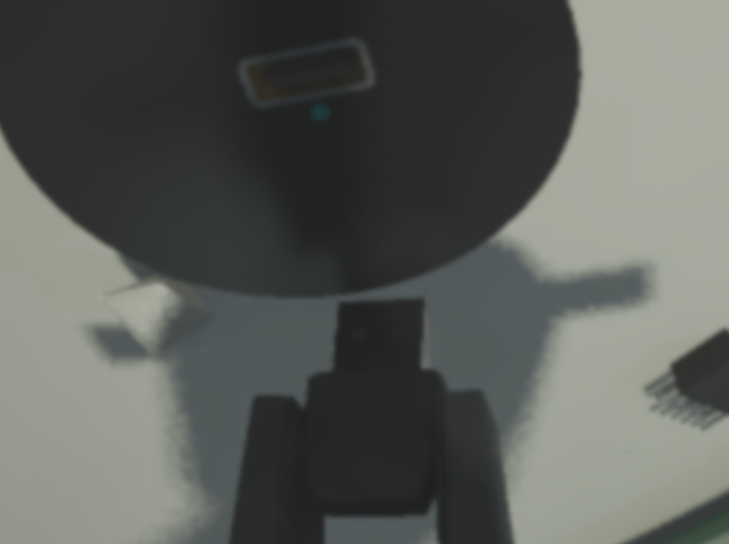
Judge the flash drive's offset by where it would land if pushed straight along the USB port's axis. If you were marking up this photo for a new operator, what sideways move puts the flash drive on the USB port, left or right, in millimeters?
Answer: Left, 9.6 mm

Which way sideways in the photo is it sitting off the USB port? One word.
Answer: right

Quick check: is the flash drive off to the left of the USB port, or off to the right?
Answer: It's off to the right.

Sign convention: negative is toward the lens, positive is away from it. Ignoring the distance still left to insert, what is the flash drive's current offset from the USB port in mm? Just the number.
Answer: 37.3

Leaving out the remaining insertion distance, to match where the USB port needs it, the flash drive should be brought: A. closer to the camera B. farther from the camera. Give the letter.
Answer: A

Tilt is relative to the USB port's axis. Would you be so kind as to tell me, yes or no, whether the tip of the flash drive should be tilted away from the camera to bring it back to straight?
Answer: Yes

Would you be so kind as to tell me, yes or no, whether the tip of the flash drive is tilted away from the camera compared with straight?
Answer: No

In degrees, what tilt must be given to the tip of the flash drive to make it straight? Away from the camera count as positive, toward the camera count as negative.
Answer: +3.5°

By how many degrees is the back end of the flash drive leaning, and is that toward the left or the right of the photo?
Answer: 5.8°, toward the left.
